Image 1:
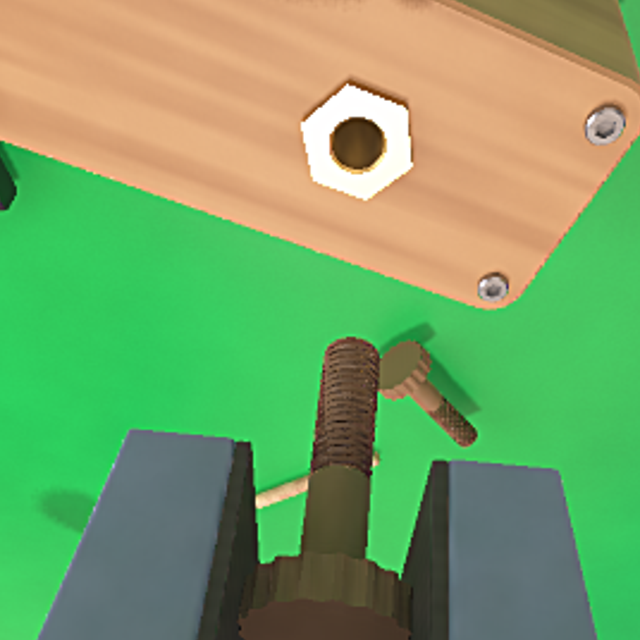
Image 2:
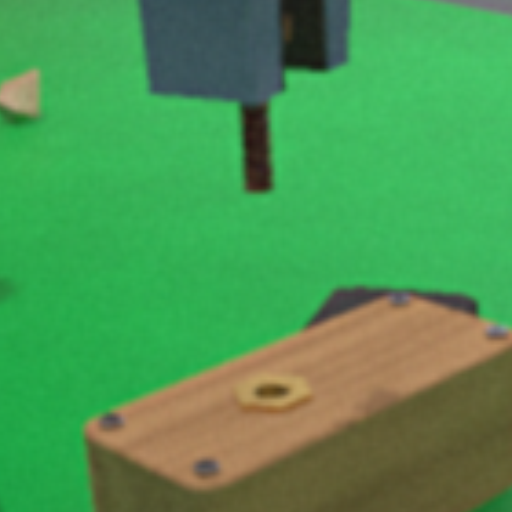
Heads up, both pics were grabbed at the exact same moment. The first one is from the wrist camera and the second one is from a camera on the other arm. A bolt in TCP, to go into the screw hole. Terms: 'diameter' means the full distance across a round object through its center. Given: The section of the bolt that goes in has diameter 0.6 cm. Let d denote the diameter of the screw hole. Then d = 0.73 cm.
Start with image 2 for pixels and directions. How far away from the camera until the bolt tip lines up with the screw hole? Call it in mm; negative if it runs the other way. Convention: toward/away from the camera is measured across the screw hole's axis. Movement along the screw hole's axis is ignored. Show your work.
Image 2: tip at (258, 189), screw hole at (272, 389)
Image 1: tip at (352, 356), screw hole at (357, 146)
Let g be the gap along the axis, d the offset away from image 2's camera, and s the offset to the right in image 2
s ≈ -0.4 mm
In image 2 it looks 36.7 mm out along the axis: 0.91 g + 0.42 d = 36.7
In image 1 it looks 2.0 mm across the axis (right is positive): -0.83 d - 0.56 s = 2.0
Solving: g = 41.3 mm, d = -2.1 mm
Final answer: 2.1
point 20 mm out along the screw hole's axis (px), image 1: (346, 235)
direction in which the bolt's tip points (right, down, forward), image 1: [0.10, -0.83, 0.55]
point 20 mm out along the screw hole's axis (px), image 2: (266, 294)
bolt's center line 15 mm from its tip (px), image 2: (254, 110)
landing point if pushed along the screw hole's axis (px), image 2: (270, 394)
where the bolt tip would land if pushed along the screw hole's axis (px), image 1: (373, 141)

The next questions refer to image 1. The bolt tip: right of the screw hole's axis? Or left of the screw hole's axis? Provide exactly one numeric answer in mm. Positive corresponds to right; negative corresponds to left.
2.1

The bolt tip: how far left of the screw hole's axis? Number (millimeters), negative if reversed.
-2.1
